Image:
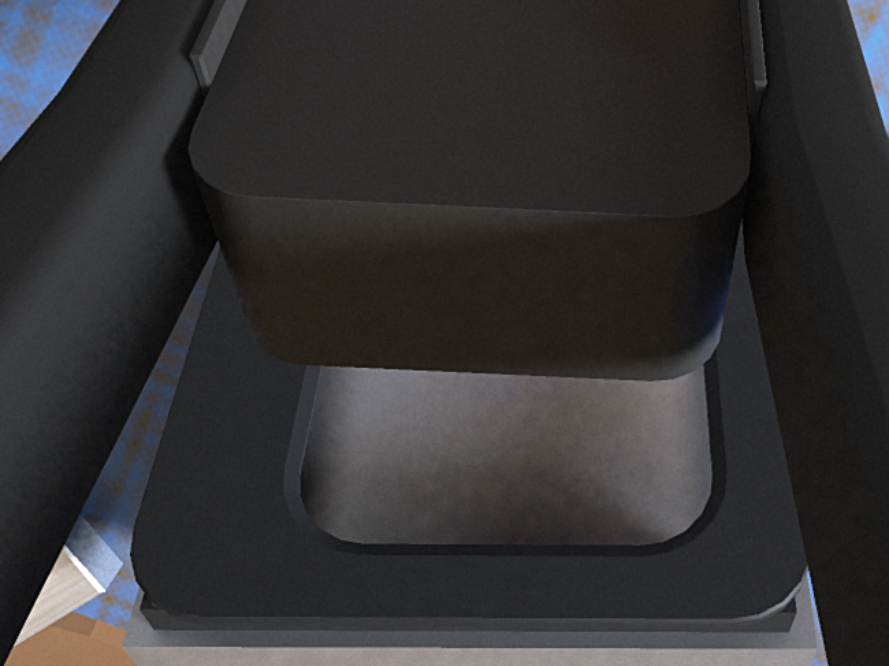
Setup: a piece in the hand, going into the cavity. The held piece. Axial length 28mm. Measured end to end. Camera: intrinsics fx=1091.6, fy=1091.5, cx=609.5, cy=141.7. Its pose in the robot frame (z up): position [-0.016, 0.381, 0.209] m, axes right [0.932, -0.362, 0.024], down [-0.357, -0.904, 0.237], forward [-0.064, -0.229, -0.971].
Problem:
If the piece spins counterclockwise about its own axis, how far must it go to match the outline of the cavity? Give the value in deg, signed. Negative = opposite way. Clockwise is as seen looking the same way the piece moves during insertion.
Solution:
2

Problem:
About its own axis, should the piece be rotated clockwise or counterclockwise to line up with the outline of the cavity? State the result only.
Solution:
Counterclockwise

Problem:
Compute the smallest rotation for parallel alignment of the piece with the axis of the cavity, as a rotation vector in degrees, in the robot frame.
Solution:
[0, 0, 0]

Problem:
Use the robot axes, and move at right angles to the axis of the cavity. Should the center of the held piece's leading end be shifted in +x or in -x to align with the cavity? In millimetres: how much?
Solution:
+x, 1 mm

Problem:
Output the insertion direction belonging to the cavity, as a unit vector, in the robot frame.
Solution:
[-0.32, -0.78, -0.53]

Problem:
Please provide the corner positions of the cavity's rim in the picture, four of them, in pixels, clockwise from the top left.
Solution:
x=351, y=208, x=692, y=213, x=719, y=542, x=283, y=540

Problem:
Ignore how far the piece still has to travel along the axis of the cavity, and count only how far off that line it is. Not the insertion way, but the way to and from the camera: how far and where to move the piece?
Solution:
4 mm farther from the camera

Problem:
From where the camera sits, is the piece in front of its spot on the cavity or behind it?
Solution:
in front

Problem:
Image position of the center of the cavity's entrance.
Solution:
x=513, y=356

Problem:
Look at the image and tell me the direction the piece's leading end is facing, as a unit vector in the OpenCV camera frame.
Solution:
[-0.03, 0.70, 0.72]

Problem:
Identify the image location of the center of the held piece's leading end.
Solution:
x=502, y=189

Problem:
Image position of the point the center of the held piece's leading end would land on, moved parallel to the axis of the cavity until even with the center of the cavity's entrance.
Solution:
x=513, y=379

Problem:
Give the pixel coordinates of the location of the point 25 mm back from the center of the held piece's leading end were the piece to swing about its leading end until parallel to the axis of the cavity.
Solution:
x=494, y=39

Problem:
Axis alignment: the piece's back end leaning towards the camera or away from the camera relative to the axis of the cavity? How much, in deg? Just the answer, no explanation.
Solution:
0°

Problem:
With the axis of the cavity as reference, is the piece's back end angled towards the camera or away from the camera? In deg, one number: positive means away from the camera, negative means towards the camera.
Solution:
0

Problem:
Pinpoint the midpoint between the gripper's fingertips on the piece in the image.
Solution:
x=504, y=19

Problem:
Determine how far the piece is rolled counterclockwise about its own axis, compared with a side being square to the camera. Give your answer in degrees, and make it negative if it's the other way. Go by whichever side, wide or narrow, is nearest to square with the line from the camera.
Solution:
-8
